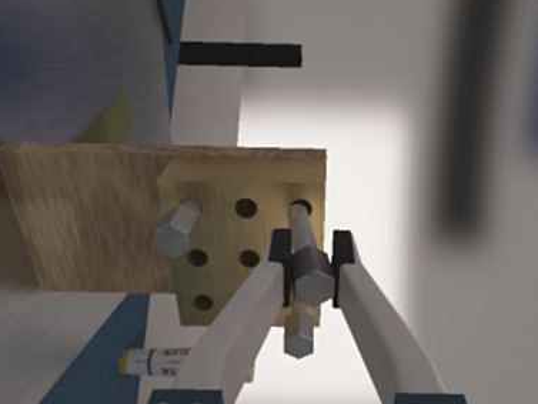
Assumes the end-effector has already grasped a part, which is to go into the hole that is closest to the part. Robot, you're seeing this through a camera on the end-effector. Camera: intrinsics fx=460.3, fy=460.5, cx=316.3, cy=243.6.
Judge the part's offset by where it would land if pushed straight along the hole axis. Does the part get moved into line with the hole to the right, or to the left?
right
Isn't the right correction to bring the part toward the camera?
Yes
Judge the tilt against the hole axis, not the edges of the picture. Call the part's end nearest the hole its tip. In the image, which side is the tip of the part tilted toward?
Left
